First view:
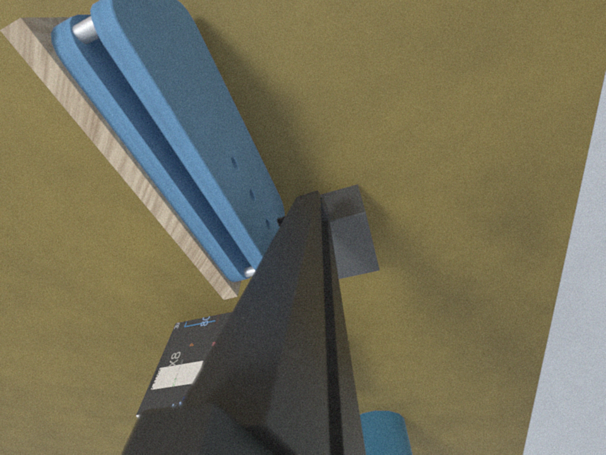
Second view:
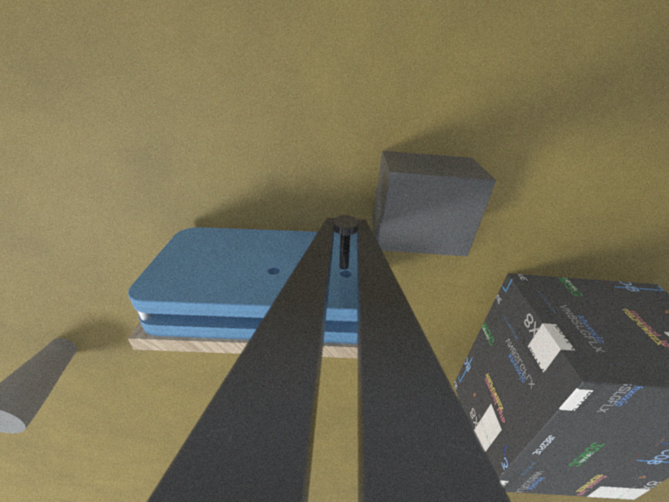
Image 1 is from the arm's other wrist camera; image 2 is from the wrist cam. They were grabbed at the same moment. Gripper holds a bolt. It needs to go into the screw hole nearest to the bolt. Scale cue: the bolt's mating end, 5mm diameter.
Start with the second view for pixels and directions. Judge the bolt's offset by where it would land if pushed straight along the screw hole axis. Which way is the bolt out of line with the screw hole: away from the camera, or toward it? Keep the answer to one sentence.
It is out of line toward the camera.
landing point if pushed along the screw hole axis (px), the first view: (266, 226)
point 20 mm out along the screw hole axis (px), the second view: (347, 240)
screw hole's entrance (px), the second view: (345, 273)
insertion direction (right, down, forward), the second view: [-0.03, 0.83, 0.56]
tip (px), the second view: (343, 267)
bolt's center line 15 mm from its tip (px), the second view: (345, 242)
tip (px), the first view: (278, 222)
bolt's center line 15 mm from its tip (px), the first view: (304, 214)
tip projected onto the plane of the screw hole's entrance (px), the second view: (343, 277)
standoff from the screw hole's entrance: 0.7 cm
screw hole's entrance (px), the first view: (268, 223)
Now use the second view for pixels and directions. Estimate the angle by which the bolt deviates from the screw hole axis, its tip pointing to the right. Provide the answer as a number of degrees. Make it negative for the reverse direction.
0
